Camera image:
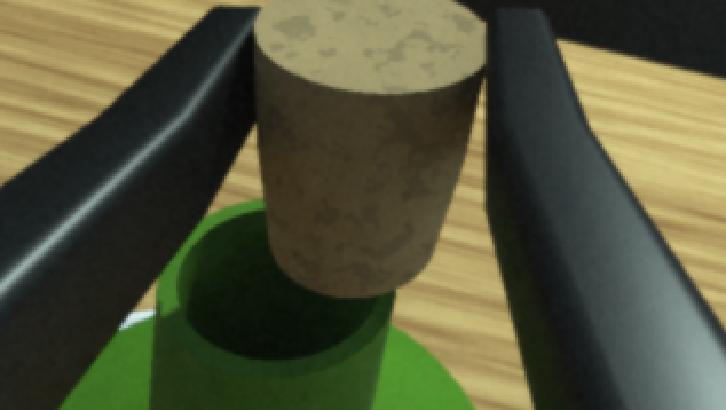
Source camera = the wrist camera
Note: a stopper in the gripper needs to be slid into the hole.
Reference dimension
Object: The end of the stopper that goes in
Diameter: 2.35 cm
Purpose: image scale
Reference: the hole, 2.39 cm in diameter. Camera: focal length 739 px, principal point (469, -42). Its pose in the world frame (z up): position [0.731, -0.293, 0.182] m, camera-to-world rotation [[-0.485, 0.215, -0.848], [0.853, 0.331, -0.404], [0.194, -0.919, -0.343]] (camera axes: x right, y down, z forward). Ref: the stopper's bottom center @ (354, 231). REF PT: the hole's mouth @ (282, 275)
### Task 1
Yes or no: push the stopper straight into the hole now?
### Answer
No. Tilt the stopper's rear end 3.3° right, pivoting on its bottom. Move the stopper 7.7 mm left and 0.5 mm closer to the camera. Then push it straight in.

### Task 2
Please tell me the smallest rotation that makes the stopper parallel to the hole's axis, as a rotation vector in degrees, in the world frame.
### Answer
[-2, -3, 0]

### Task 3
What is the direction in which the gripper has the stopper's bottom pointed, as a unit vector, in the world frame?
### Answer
[-0.05, 0.04, -1.00]

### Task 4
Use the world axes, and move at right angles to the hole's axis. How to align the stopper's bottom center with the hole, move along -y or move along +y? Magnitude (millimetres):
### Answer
6.1 mm -y

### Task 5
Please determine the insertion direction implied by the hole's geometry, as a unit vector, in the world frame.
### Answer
[0.00, 0.00, -1.00]

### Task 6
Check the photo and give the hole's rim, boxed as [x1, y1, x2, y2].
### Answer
[176, 208, 380, 360]

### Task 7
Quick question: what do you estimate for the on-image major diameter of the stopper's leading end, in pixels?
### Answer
166

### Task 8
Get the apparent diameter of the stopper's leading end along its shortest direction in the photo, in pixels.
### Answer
120

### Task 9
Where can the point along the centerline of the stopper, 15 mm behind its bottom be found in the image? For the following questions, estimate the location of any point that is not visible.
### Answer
(365, 127)

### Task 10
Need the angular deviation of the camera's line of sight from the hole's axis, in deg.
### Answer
45.3

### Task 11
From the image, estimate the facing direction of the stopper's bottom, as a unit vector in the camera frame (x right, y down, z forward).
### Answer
[-0.14, 0.92, 0.37]

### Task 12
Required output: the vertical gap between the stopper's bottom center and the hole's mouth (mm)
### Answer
7.2

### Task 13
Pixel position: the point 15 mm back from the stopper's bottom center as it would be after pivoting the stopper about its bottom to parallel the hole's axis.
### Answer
(373, 126)

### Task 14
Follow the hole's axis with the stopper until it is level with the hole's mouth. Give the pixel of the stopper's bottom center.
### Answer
(346, 277)

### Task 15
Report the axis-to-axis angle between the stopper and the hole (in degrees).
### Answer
3.4
